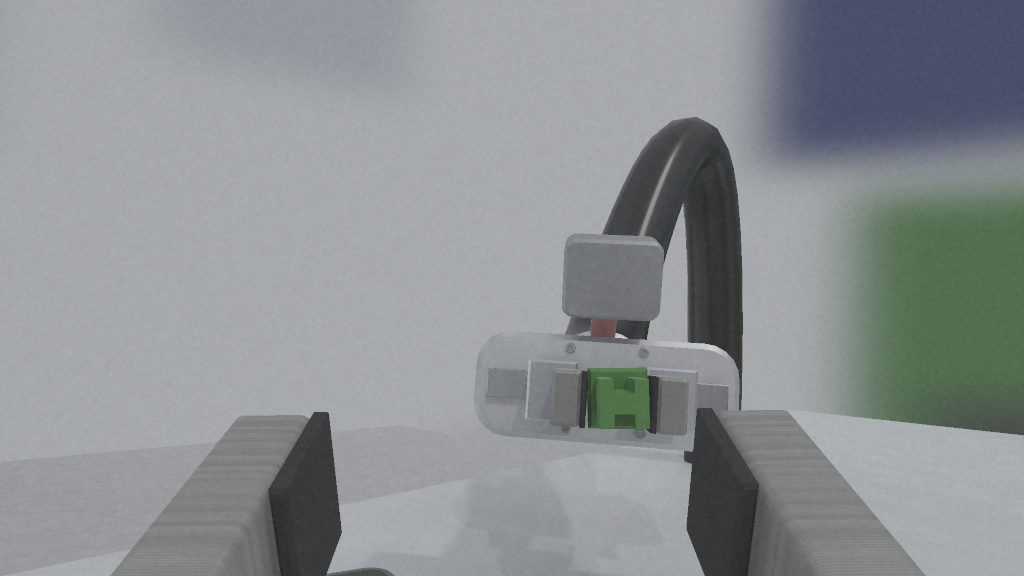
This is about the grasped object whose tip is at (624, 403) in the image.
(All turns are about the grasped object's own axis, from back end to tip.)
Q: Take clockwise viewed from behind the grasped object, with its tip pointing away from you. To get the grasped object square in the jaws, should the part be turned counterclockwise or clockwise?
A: counterclockwise
